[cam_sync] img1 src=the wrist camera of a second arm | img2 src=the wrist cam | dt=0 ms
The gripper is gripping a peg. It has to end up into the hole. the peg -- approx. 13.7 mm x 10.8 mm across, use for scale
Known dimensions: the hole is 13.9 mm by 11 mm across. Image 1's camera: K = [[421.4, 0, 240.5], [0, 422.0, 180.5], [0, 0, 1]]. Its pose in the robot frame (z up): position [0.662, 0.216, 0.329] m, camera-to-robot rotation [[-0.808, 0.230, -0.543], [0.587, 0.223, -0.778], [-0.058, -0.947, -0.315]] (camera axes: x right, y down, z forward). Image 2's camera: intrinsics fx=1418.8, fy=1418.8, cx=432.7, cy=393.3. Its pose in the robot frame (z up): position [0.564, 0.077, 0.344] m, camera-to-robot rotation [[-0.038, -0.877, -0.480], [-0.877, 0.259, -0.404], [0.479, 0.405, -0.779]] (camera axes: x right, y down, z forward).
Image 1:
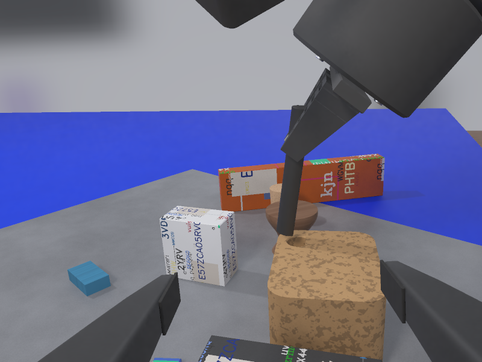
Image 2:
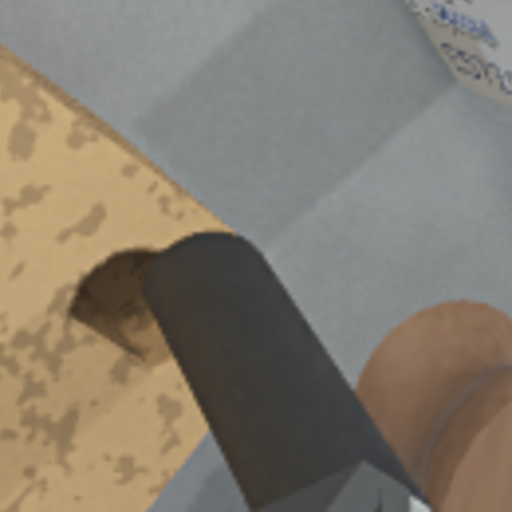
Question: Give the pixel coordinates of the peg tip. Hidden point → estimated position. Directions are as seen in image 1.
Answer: (287, 231)
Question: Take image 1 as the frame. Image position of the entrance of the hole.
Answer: (298, 240)
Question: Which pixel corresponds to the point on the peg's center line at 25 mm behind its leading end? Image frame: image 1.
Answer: (292, 193)
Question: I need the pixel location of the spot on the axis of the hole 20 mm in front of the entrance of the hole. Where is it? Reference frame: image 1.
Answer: (297, 211)
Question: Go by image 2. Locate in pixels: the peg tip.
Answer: (206, 289)
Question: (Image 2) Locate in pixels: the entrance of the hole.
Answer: (138, 315)
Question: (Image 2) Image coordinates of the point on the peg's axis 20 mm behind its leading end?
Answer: (263, 389)
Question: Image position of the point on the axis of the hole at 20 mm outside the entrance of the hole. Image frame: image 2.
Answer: (205, 392)
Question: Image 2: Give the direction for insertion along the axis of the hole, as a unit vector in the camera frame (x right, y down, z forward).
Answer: [-0.48, -0.41, 0.78]
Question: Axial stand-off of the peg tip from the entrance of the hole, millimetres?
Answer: 5.8 mm
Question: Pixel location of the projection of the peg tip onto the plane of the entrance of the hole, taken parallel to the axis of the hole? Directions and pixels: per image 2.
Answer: (187, 270)
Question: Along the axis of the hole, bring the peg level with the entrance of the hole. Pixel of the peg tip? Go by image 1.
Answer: (287, 239)
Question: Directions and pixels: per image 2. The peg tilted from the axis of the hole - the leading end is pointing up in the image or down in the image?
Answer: Up
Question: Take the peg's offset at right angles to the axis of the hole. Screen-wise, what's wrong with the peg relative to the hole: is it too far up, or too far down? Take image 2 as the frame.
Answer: It's too far up on the screen.
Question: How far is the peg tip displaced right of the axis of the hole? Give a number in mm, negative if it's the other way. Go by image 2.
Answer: 5.8
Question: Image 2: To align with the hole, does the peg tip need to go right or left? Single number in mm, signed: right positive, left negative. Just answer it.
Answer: -5.8
